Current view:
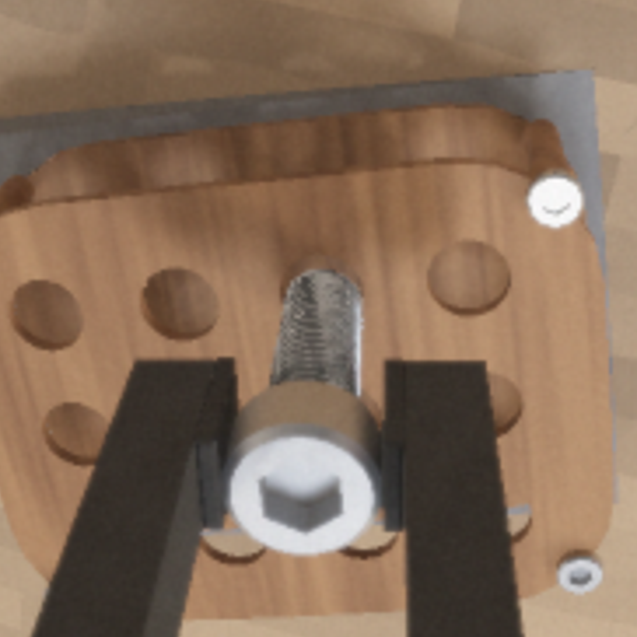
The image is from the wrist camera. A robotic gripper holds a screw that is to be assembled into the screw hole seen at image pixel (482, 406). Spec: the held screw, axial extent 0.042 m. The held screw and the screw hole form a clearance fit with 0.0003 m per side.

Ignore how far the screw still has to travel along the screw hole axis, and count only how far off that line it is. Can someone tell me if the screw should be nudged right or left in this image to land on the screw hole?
It should be nudged right.

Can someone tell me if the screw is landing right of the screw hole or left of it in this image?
It's landing left of it.

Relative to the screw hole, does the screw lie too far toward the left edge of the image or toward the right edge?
It lies too far toward the left edge.

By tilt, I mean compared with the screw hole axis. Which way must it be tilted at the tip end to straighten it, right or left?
right

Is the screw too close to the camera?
Yes.

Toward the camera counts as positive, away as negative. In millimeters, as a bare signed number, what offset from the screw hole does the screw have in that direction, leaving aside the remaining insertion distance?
14.1

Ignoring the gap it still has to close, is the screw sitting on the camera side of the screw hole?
Yes
